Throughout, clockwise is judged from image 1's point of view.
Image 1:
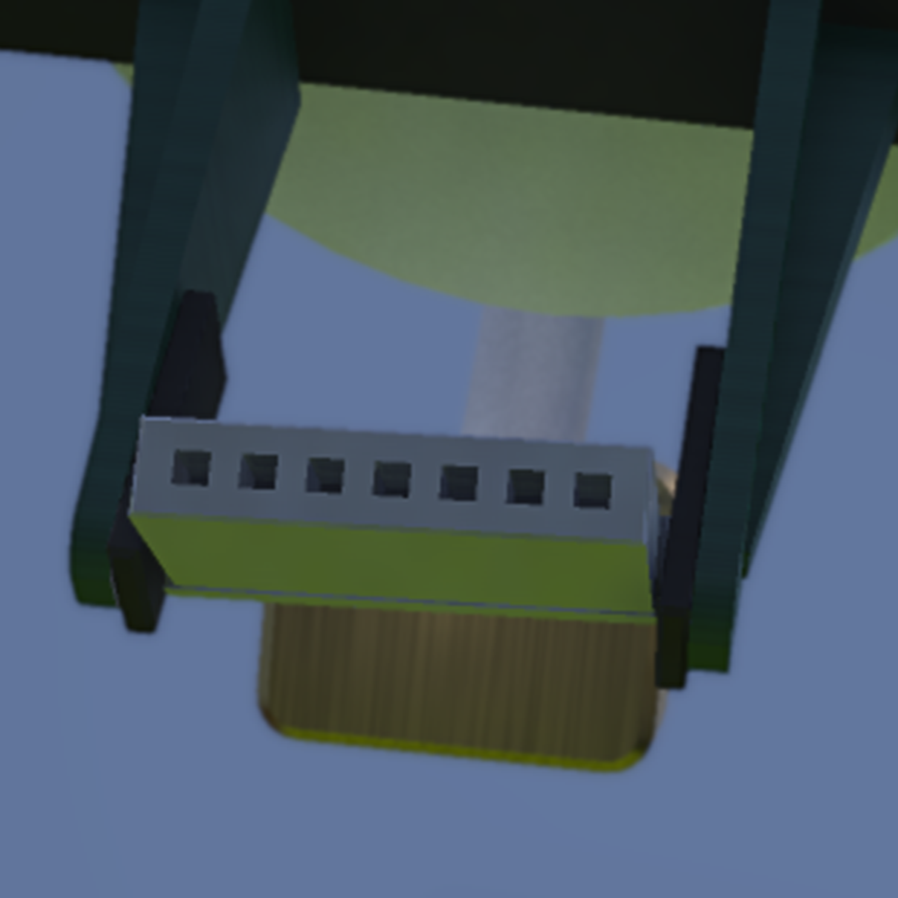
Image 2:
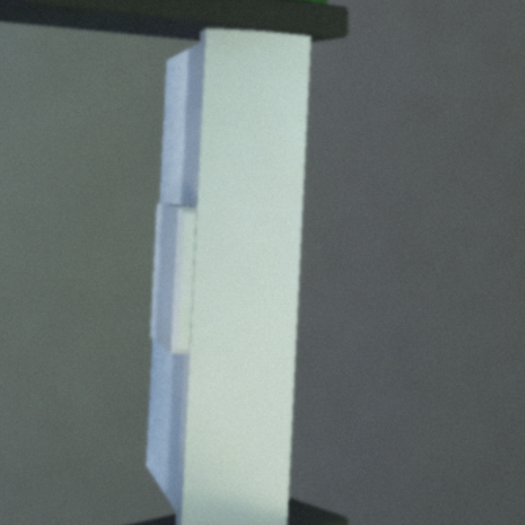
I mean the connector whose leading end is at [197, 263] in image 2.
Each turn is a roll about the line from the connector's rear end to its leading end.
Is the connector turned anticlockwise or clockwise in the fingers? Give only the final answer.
Anticlockwise
